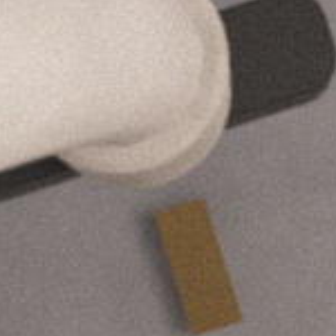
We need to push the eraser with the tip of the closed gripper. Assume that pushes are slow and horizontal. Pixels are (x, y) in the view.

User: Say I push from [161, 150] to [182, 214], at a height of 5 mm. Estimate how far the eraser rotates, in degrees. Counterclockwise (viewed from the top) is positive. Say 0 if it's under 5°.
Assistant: 0
